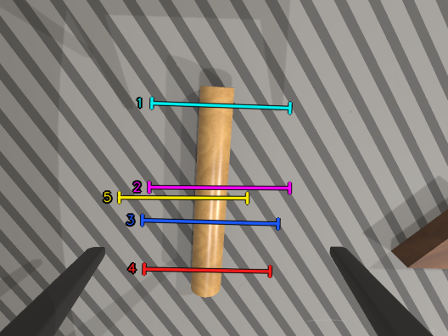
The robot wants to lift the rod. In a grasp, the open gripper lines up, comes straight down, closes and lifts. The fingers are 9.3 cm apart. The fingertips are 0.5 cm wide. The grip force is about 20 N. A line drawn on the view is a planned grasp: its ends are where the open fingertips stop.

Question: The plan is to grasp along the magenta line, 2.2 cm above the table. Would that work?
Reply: No.
